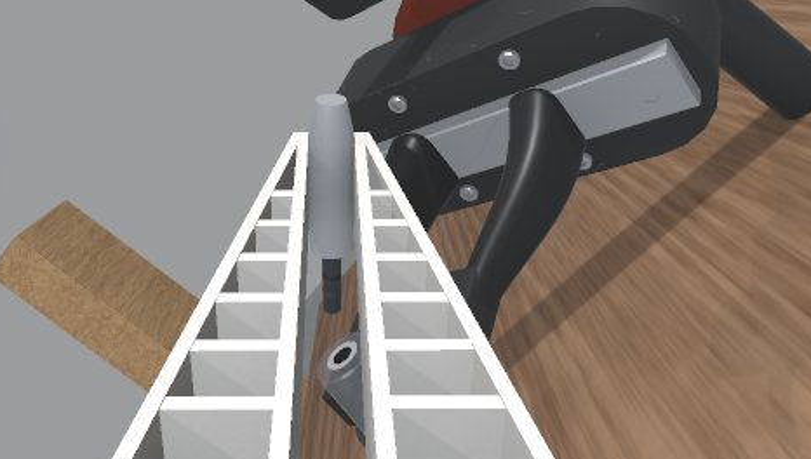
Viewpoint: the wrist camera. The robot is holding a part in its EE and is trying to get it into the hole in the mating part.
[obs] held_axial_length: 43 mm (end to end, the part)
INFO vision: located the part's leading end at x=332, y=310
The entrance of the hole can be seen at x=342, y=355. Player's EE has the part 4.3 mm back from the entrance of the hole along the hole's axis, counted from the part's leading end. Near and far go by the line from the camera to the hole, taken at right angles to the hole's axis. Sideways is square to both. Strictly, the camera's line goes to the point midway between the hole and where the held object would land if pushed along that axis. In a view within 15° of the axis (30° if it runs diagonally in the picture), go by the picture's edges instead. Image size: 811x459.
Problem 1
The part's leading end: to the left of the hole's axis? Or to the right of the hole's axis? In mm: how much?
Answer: right, 3.8 mm

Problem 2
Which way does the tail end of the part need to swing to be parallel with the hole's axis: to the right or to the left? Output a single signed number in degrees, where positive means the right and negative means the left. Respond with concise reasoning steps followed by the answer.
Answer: Tip at x=332, y=310
30 mm back along its center line: x=331, y=168
If it were straight, that would be at x=235, y=191
The difference has a component of 87.0 px to the right
At about 5.72 px/mm, that's 87.0 / 5.72 = 15.2 mm
Its tail end leans asin(15.2 / 30) = 30° that way, so its tip points to the left
Answer: -30

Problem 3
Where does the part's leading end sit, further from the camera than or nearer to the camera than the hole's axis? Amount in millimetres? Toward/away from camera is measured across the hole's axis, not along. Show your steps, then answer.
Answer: Tip at x=332, y=310, hole at x=342, y=355
Gap along the axis ≈ 4.3 mm
Pushed straight in, it lands at x=345, y=326
Its miss has a component of 20.1 px further from the camera
Scale that way ≈ 2.71 px/mm
Offset = 20.1 / 2.71 = 7.4 mm
Answer: further, 7.4 mm

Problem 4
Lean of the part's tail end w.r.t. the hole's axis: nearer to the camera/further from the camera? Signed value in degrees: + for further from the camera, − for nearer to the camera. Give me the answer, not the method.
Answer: -18

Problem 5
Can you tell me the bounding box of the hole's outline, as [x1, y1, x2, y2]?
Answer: [333, 346, 351, 364]

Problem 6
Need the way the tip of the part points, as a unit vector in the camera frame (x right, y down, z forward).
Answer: [0.01, 0.92, 0.40]
